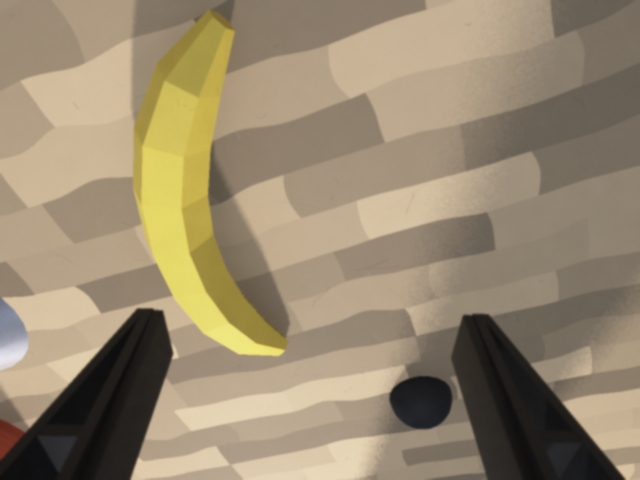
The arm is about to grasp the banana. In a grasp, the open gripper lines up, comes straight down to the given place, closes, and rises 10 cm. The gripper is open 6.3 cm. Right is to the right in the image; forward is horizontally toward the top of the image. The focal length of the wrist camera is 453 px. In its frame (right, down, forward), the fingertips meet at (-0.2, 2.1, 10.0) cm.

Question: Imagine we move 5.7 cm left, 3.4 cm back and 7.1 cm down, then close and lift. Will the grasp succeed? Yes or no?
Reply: No
